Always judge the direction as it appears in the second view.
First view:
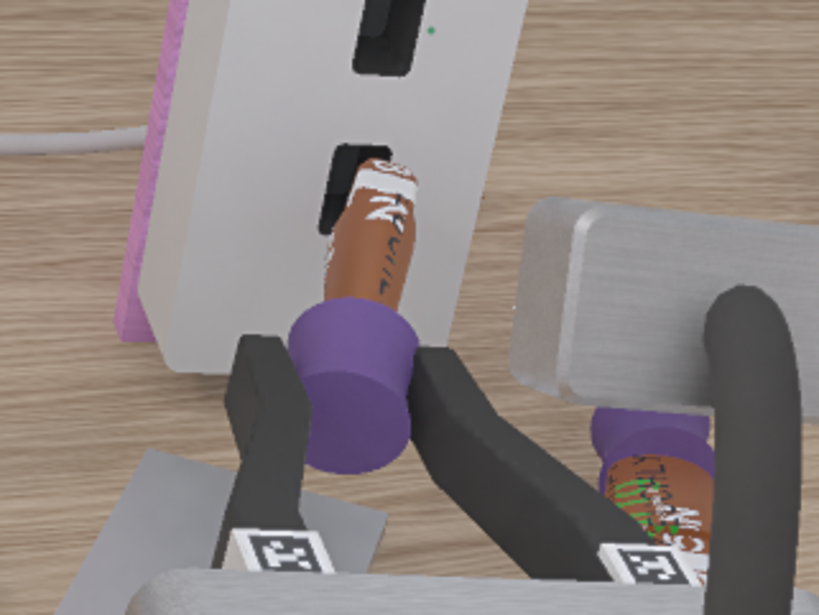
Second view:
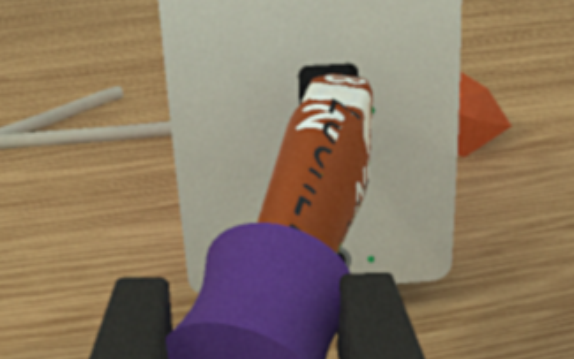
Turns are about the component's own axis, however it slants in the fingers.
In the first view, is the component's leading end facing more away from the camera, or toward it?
Away
